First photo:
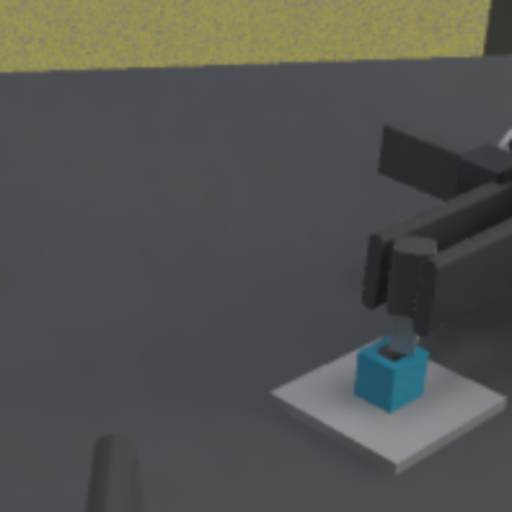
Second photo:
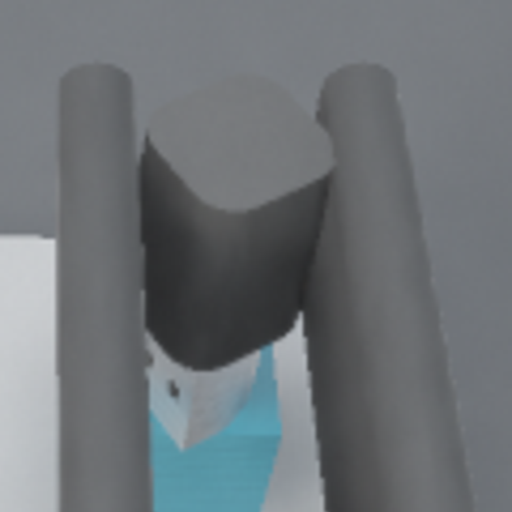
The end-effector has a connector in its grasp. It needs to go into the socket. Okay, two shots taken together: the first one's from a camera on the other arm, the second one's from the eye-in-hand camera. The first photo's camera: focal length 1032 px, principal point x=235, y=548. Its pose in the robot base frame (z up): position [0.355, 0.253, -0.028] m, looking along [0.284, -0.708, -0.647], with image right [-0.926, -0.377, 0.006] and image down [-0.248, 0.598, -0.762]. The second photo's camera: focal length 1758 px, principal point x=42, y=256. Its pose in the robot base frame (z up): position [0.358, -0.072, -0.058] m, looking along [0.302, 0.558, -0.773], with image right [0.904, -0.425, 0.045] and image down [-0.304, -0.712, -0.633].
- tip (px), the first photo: x=402, y=347
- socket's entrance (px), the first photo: x=393, y=351
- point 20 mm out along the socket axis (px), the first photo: x=401, y=286
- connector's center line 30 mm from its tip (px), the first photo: x=415, y=246
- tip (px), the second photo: x=191, y=396
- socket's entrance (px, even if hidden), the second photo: x=190, y=359
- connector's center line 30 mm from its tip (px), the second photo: x=241, y=142
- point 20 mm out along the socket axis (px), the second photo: x=220, y=198
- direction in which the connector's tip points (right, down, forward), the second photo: [-0.05, 0.63, 0.77]
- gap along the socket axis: 0 mm
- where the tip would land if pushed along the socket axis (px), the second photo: x=190, y=398
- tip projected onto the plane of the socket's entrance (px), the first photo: x=402, y=347
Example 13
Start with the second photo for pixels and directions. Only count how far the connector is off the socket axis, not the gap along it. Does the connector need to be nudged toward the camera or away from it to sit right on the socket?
Away from it
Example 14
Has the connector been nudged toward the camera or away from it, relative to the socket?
Toward it
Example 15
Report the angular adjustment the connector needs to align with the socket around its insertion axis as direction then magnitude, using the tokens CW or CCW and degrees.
CW 32
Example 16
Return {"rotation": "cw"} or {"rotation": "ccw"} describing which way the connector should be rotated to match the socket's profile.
{"rotation": "cw"}
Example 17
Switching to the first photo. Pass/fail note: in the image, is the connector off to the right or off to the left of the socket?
Off to the right
